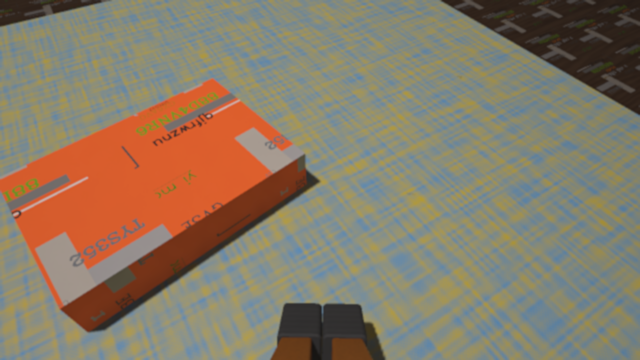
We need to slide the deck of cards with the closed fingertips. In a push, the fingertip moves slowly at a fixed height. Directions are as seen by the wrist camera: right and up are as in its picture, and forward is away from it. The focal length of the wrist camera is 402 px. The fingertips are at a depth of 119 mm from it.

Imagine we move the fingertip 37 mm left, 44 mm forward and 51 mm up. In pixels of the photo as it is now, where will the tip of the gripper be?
(231, 154)

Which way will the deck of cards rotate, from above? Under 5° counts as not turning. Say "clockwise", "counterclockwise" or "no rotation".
counterclockwise
